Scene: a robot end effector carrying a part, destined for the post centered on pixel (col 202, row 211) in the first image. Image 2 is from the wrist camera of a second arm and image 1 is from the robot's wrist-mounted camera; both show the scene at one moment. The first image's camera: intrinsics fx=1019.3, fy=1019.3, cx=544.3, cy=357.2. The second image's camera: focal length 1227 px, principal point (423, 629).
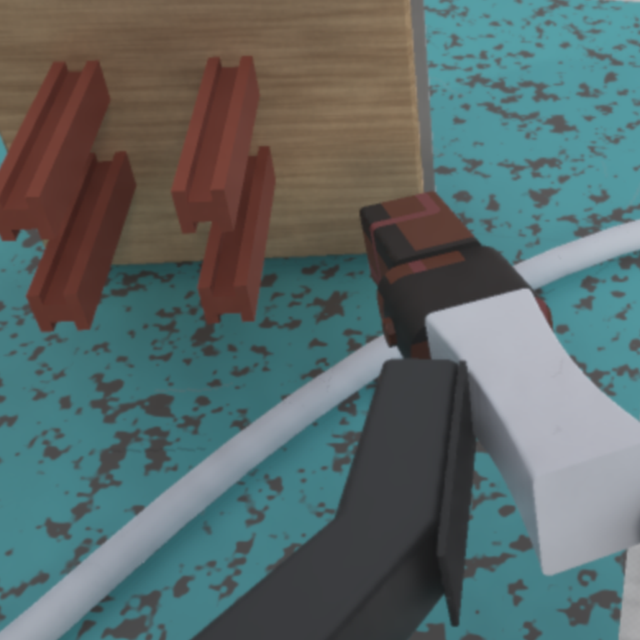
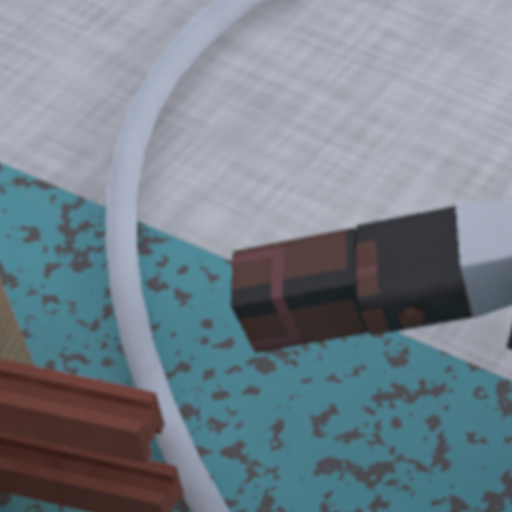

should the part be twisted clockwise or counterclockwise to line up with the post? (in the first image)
clockwise
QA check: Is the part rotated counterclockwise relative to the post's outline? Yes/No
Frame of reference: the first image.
Yes
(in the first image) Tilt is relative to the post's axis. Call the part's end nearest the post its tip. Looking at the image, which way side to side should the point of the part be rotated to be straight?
Right
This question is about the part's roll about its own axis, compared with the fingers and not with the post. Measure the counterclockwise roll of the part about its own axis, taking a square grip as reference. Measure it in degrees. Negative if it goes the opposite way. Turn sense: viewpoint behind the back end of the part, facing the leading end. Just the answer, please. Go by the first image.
+4
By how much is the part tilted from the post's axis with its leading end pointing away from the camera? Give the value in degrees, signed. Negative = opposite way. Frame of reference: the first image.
+17
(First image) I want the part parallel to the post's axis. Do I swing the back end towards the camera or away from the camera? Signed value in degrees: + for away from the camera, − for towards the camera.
+17
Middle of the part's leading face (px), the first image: (403, 235)
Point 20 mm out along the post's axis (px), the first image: (180, 306)
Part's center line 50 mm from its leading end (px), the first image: (537, 418)
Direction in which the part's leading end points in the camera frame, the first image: [-0.38, -0.47, 0.80]
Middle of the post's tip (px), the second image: (151, 428)
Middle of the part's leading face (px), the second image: (243, 302)
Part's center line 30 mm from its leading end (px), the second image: (440, 266)
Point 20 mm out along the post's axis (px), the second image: (291, 459)
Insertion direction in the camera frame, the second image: [-0.97, -0.23, 0.11]
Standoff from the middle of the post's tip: 0.37 cm
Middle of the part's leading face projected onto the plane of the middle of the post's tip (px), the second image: (219, 298)
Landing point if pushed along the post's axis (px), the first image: (403, 219)
